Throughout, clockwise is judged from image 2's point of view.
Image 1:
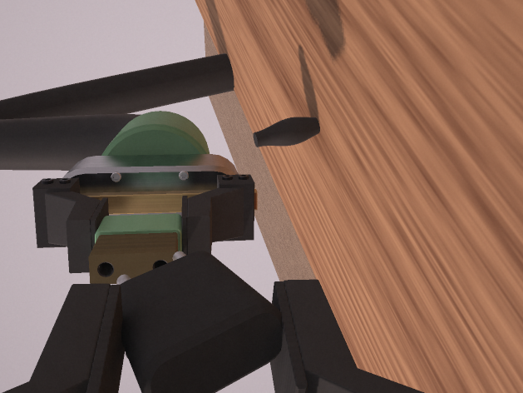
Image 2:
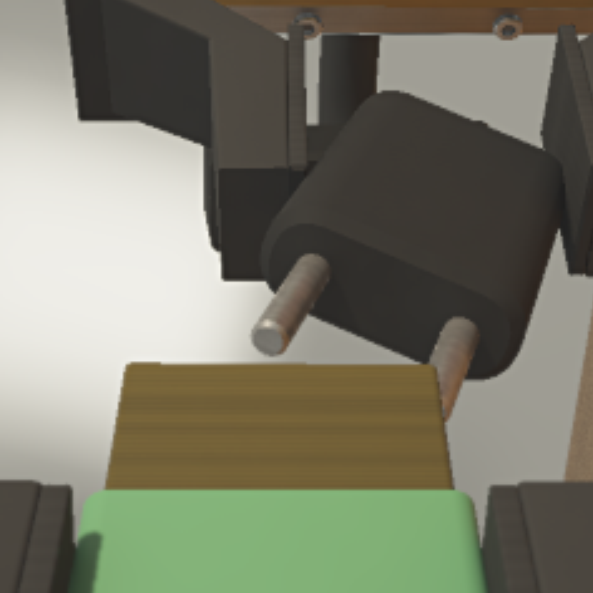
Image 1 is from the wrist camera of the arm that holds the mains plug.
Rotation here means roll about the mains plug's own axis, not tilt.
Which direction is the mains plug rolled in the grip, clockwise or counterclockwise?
Clockwise
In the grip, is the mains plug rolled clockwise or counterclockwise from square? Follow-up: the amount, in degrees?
Clockwise, 17 degrees
